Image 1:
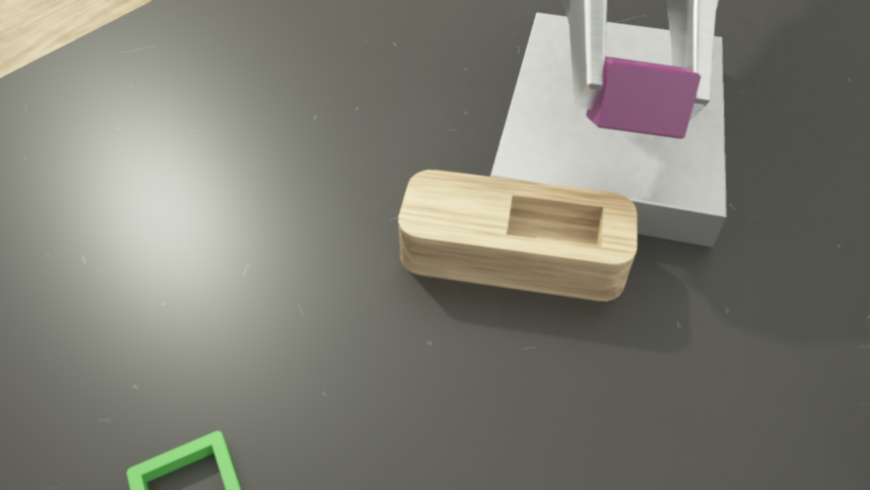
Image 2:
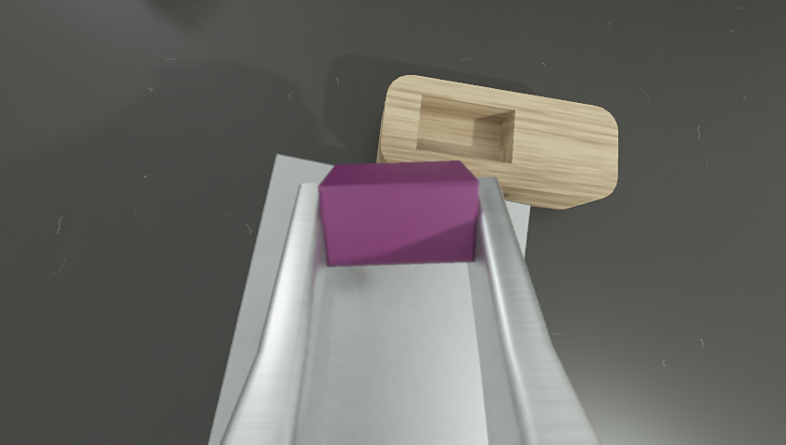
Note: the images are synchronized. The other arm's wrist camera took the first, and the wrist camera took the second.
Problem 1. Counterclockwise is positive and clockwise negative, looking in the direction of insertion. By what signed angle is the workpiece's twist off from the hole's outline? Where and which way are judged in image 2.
+10°

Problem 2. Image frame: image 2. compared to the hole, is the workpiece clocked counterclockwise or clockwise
counterclockwise

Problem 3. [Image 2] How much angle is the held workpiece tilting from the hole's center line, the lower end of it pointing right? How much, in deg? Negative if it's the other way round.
+6

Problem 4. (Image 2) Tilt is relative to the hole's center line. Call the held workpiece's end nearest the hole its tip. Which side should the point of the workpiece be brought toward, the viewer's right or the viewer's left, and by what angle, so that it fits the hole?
The viewer's left, 6°

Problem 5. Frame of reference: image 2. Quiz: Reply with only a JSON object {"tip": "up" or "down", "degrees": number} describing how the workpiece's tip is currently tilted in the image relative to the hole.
{"tip": "up", "degrees": 29}

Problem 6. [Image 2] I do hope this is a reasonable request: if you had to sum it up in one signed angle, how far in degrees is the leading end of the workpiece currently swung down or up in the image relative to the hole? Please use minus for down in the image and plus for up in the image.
+29°

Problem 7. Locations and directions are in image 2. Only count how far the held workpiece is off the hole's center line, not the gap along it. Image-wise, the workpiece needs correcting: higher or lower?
Higher
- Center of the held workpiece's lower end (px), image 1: [633, 128]
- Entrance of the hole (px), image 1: [555, 220]
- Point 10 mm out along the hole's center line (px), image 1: [559, 201]
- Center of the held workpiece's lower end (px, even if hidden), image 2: [398, 195]
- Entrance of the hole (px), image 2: [467, 129]
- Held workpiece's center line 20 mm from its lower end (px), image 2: [399, 221]
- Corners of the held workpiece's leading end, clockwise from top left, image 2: [338, 167], [456, 162], [454, 222], [344, 226]
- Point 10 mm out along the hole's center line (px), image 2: [477, 117]
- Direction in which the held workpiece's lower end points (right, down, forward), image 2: [0.00, -0.36, 0.93]
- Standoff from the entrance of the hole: 21 mm
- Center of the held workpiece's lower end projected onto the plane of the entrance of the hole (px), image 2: [390, 208]
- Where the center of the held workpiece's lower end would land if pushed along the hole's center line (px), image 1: [621, 169]
